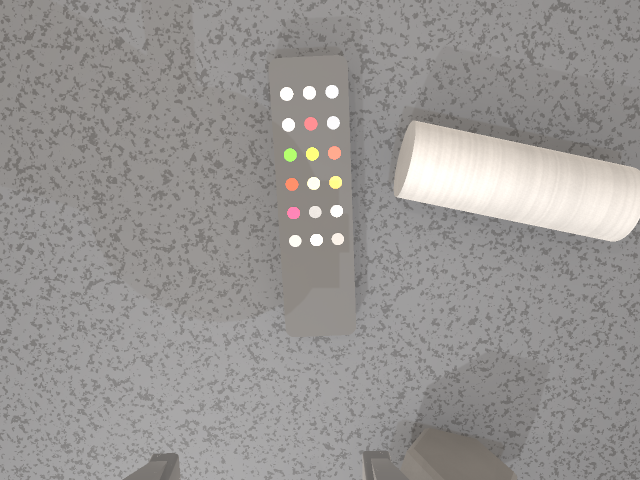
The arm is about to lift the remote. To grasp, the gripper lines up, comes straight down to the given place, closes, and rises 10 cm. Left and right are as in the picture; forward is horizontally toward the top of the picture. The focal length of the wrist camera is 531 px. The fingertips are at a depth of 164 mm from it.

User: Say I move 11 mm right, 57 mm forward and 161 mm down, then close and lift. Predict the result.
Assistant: It's held firmly, and lifts cleanly.

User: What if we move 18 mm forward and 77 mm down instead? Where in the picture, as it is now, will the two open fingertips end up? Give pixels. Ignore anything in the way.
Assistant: (222, 326) and (349, 325)

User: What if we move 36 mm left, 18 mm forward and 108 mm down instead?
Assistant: (161, 303) and (273, 302)
